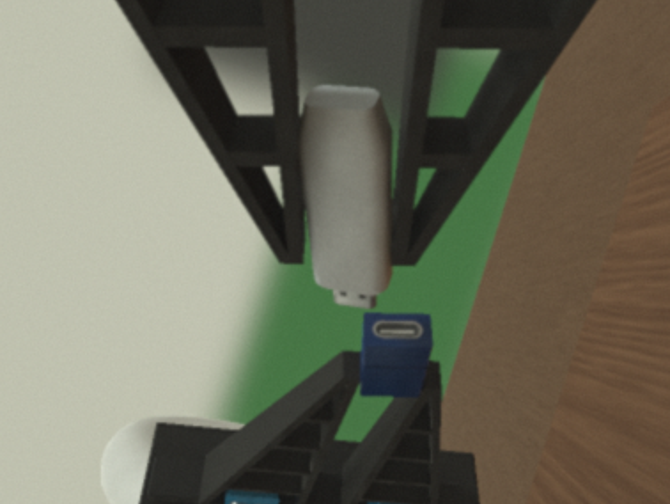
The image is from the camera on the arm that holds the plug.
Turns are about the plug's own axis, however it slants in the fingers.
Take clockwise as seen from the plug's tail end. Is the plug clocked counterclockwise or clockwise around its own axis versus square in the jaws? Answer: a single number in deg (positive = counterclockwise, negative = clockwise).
-14

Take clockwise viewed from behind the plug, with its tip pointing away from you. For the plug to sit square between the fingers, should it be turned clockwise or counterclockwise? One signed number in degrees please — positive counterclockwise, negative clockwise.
14
